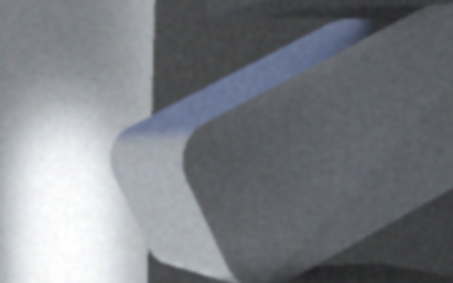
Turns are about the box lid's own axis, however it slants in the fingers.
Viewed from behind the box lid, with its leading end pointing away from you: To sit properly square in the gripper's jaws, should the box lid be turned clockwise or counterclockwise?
clockwise
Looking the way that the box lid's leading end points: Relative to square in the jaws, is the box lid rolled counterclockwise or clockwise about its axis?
counterclockwise
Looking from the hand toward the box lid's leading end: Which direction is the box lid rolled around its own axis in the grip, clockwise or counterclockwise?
counterclockwise
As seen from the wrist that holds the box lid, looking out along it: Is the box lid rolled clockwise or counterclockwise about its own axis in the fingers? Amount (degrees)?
counterclockwise, 26°
